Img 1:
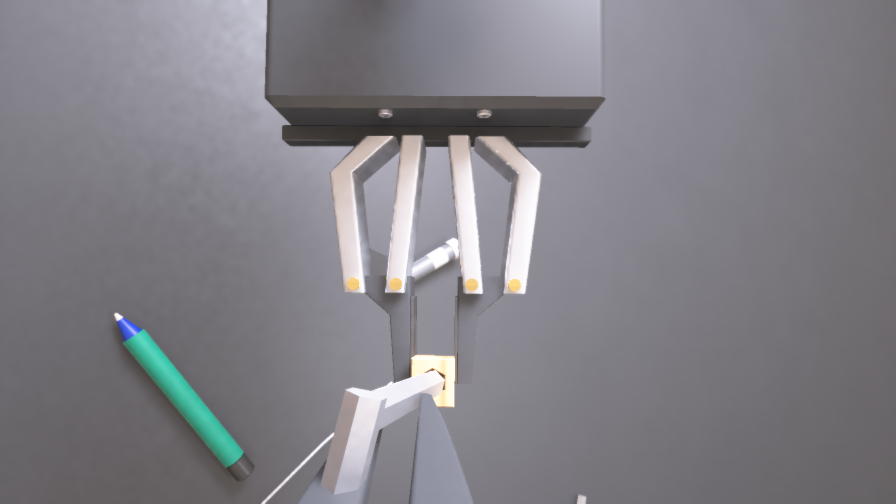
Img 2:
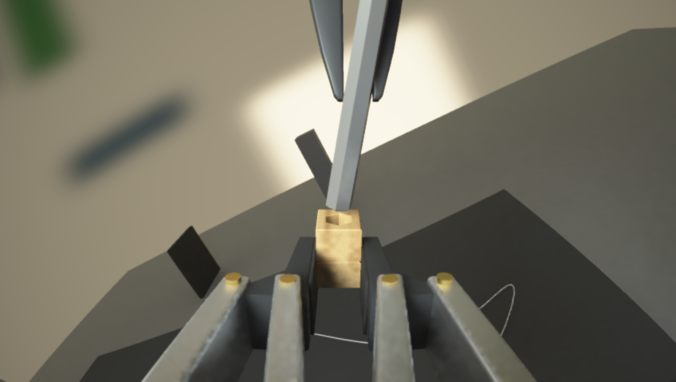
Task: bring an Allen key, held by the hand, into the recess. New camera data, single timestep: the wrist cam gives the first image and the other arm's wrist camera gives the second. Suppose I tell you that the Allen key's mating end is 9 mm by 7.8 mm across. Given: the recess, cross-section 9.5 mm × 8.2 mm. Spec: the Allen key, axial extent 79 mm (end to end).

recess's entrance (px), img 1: (432, 382)
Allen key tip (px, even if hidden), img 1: (432, 383)
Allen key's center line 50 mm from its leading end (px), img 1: (392, 401)
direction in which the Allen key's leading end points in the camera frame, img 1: [0.17, 0.14, 0.98]
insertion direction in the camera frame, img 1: [0.01, 0.14, 0.99]
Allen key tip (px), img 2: (338, 206)
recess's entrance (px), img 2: (338, 218)
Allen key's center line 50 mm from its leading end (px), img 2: (364, 55)
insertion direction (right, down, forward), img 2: [0.00, 0.93, 0.36]
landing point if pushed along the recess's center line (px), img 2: (338, 219)
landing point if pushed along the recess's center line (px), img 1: (432, 382)

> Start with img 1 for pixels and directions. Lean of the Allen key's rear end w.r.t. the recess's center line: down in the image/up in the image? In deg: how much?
0°

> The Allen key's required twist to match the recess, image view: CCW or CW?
CCW

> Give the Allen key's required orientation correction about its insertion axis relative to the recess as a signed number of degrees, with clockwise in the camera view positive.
-14°

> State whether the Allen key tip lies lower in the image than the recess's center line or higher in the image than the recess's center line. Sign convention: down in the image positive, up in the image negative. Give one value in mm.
-0.1

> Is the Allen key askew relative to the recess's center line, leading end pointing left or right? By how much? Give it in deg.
right, 9°
